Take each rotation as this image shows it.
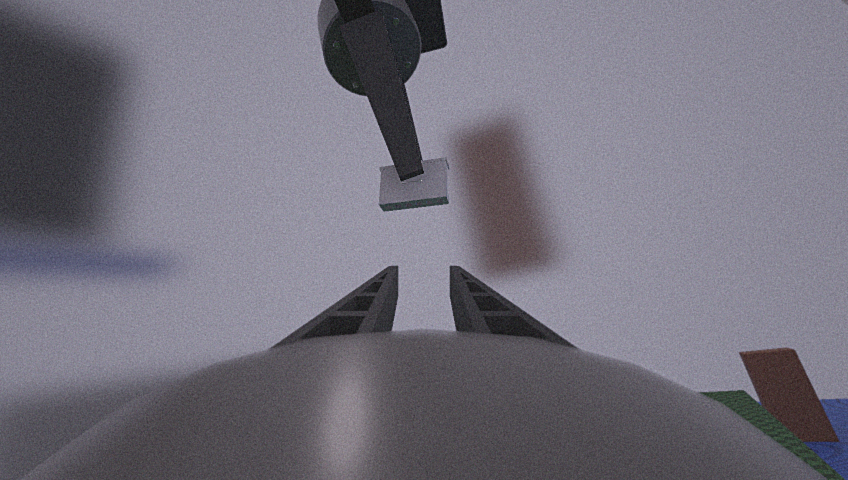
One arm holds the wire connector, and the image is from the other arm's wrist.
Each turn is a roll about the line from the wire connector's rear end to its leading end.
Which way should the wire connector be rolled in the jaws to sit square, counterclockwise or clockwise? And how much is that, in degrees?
1° clockwise
